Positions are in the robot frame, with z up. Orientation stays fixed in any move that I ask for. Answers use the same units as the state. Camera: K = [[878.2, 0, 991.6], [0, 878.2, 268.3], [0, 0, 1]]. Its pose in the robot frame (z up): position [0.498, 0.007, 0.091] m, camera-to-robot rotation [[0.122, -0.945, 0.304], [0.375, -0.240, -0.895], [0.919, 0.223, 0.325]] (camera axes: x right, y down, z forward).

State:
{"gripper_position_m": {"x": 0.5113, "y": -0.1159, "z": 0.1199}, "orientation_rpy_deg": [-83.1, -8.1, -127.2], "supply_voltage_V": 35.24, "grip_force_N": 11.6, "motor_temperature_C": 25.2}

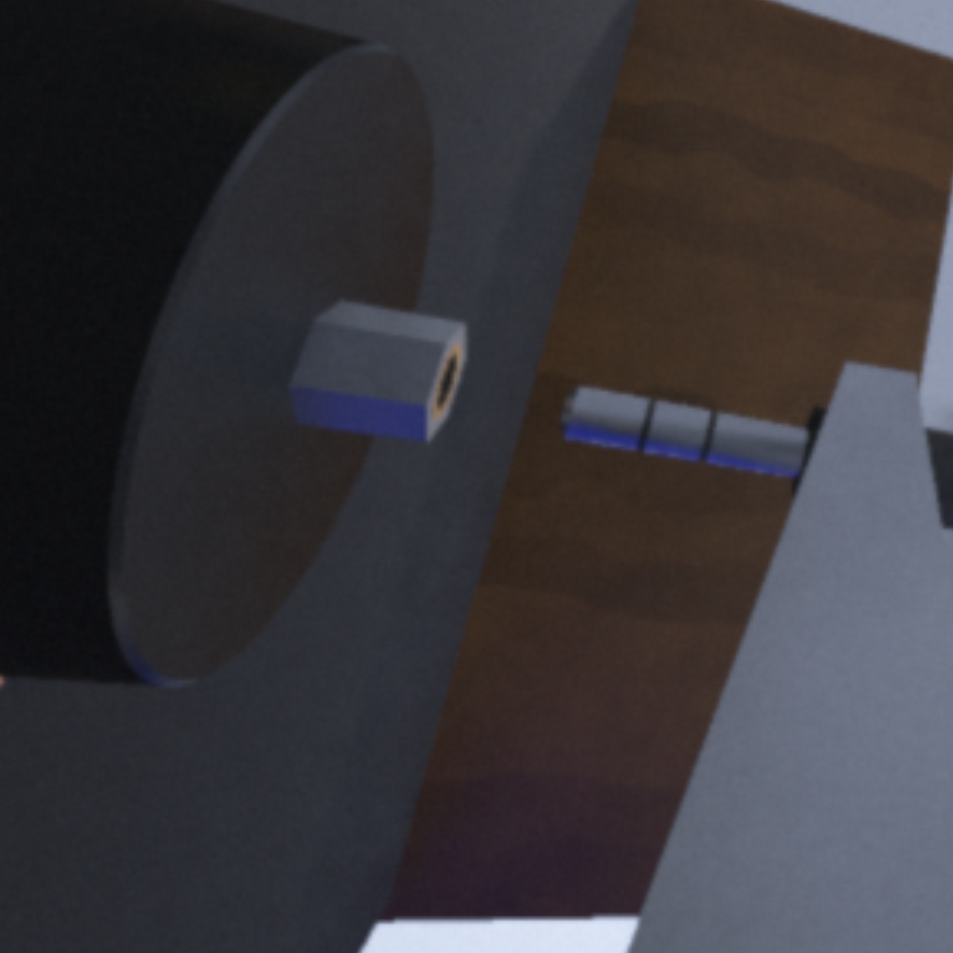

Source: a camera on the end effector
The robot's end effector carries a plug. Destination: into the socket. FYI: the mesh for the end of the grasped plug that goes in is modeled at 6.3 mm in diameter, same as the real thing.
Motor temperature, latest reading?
25.2 C

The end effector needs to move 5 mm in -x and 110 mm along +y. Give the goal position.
{"x": 0.5063, "y": -0.0059, "z": 0.1199}
